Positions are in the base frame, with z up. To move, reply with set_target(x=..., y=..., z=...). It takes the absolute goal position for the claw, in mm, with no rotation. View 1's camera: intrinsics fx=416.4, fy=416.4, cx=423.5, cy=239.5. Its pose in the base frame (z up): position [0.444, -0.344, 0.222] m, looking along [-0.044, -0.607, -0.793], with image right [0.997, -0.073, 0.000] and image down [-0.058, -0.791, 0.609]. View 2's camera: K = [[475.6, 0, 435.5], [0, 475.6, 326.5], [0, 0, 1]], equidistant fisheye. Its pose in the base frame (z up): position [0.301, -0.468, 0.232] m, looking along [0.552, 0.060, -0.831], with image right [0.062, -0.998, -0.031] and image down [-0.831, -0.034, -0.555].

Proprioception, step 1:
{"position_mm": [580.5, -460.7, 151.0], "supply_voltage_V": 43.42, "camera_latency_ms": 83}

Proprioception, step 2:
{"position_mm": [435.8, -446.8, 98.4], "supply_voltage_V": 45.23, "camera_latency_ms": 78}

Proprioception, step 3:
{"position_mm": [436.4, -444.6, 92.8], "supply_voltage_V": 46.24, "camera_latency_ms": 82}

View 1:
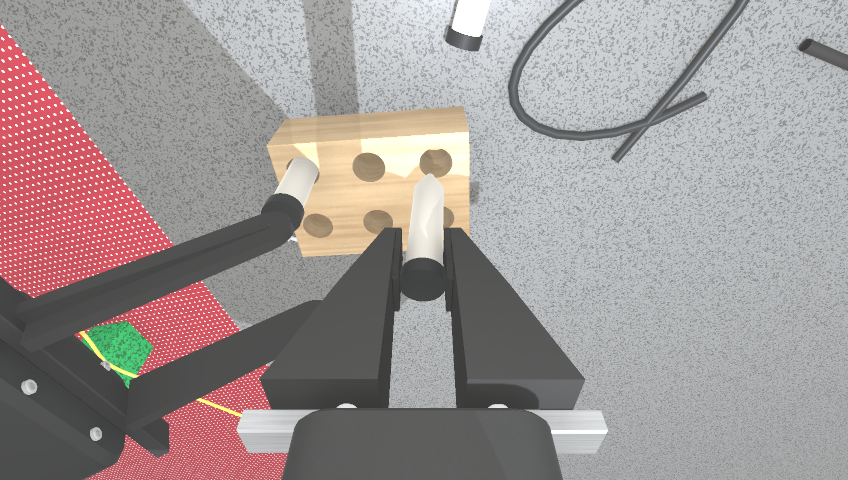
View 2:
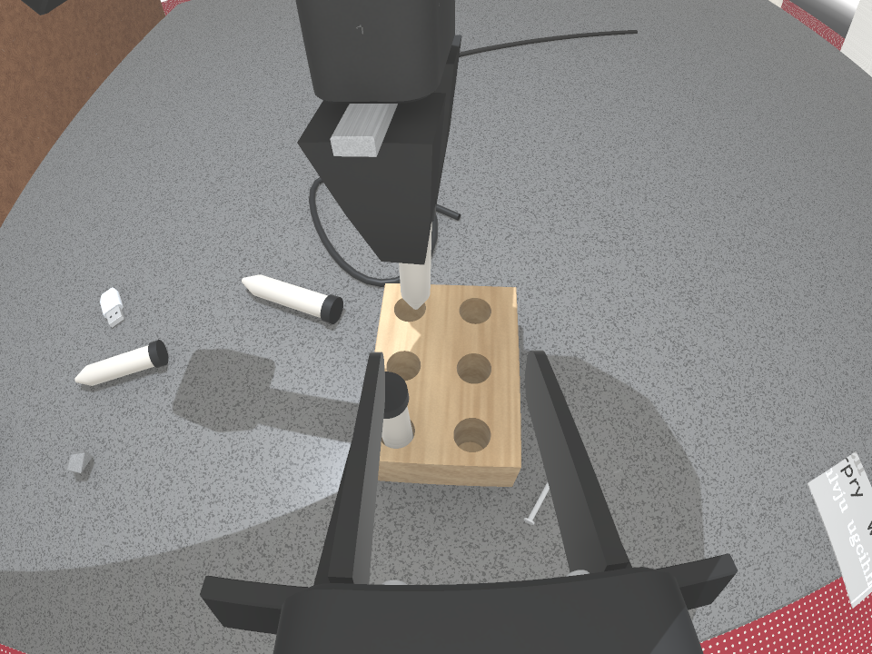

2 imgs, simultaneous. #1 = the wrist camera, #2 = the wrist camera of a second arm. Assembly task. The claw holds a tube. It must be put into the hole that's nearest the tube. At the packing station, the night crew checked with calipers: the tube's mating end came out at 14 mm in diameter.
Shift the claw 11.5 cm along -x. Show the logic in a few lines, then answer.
Now at [436.4, -444.6, 92.8]
Move by [-115.0, 0.0, 0.0]
x: 436.4 - 115.0 = 321.4
y: -444.6 + 0.0 = -444.6
z: 92.8 + 0.0 = 92.8
Final answer: set_target(x=321.4, y=-444.6, z=92.8)
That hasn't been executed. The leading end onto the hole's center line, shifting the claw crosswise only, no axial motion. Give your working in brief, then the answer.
Now at [436.4, -444.6, 92.8]
Move by [3.2, 3.7, 0.0]
x: 436.4 + 3.2 = 439.6
y: -444.6 + 3.7 = -440.9
z: 92.8 + 0.0 = 92.8
Final answer: set_target(x=439.6, y=-440.9, z=92.8)
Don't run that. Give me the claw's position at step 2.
[435.8, -446.8, 98.4]
